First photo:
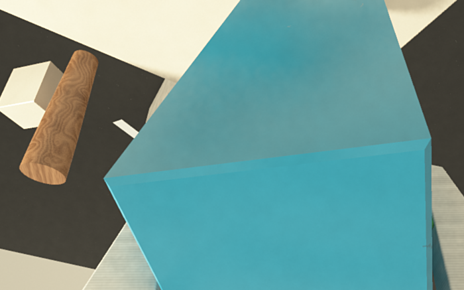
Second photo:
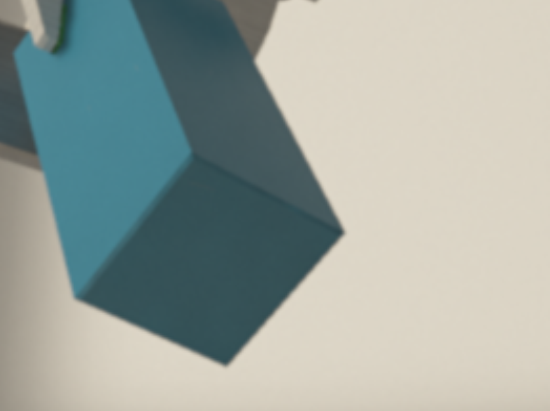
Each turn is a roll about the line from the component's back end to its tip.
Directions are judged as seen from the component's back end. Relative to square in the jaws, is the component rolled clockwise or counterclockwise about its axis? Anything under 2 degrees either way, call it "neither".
Counterclockwise
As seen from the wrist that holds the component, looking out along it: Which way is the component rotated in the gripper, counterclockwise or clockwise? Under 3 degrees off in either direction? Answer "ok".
Counterclockwise
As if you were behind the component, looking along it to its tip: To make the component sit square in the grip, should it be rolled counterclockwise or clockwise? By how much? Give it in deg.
Clockwise, 9 degrees
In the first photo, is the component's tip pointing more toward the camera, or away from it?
Away
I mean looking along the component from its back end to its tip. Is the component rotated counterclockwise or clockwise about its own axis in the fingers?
Counterclockwise
